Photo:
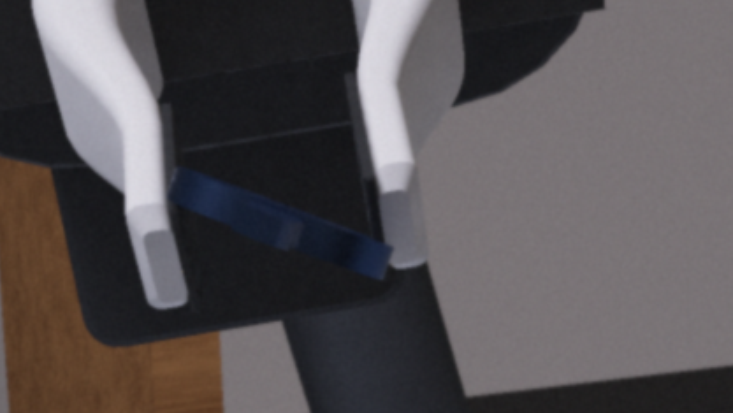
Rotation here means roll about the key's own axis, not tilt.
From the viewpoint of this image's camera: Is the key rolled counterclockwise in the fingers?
no
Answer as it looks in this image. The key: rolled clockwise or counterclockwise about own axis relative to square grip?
clockwise
